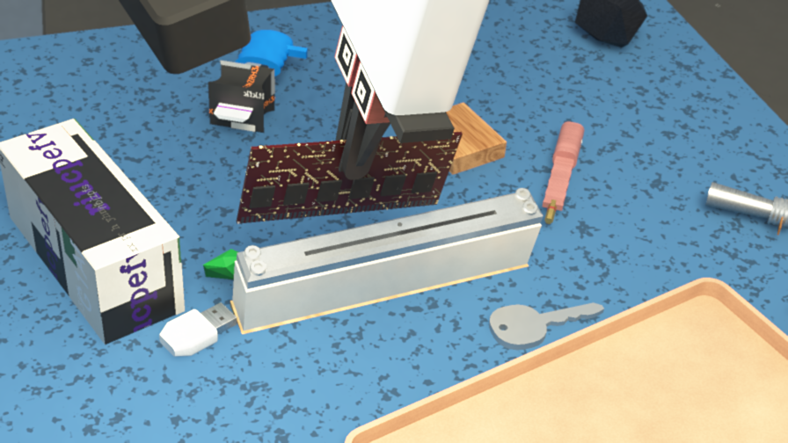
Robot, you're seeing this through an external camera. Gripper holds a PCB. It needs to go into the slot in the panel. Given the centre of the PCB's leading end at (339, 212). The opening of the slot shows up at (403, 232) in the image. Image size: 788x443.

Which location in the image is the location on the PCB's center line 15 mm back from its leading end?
(346, 187)
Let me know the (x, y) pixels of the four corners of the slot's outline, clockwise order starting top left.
(307, 250), (492, 210), (494, 214), (309, 254)
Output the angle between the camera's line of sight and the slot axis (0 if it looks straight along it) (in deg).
39°
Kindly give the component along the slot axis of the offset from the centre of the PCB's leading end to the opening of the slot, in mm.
15.9 mm
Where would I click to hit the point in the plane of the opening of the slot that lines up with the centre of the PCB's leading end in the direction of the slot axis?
(335, 236)
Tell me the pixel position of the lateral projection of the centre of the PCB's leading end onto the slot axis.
(408, 208)
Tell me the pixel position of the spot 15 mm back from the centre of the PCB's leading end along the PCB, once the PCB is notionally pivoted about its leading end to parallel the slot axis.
(343, 189)
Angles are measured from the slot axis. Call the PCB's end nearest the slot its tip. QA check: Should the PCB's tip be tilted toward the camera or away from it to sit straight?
The tip should be tilted 6° away from the camera.
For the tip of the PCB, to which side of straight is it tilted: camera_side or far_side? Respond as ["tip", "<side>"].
["tip", "camera_side"]
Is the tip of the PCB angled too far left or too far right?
Too far left
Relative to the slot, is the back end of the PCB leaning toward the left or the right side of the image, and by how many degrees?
Toward the right side, 4 degrees
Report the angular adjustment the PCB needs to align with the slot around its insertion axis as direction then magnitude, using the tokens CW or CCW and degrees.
CCW 2
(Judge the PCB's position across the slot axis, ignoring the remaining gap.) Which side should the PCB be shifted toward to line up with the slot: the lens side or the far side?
the far side
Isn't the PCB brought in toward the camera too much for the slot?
Yes
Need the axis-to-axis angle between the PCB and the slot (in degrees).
7°
